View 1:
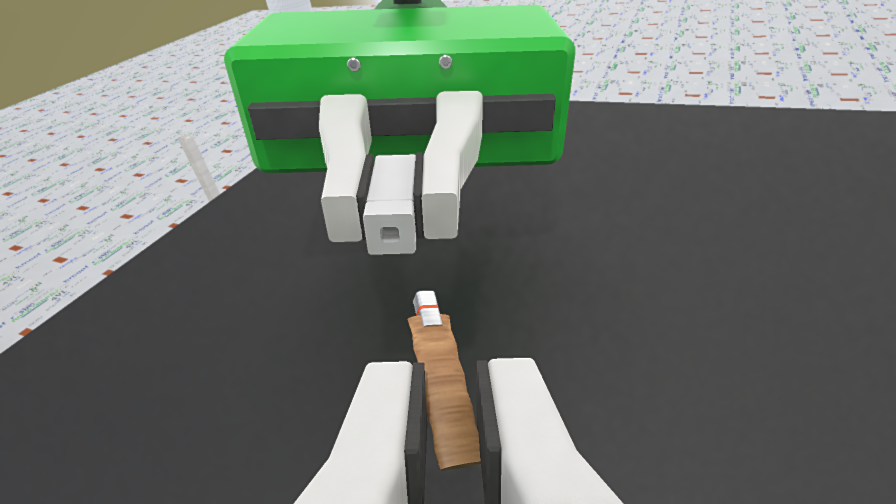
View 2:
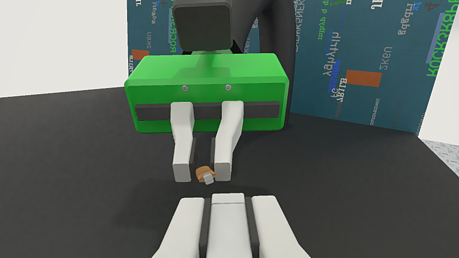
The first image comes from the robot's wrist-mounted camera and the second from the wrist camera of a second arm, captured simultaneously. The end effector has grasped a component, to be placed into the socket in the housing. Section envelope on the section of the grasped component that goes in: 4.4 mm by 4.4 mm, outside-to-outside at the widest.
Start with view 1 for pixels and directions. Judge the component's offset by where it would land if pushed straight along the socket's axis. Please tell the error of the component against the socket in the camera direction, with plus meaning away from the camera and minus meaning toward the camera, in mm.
-1.2 mm
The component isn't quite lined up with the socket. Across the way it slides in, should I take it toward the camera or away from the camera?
away
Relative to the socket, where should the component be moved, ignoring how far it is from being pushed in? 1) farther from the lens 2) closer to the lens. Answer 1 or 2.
1
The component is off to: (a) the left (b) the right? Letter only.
b
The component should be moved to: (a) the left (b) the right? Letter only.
a
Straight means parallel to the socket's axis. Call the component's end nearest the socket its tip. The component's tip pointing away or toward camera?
toward
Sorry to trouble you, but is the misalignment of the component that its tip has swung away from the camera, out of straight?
No
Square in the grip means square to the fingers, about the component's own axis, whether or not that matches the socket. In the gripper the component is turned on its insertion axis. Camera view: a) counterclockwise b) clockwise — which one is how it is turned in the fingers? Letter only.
b
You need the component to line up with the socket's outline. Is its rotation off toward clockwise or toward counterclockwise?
It's off toward clockwise.
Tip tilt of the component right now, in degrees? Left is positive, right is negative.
+13.6°
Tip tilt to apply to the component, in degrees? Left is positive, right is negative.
-13.6°
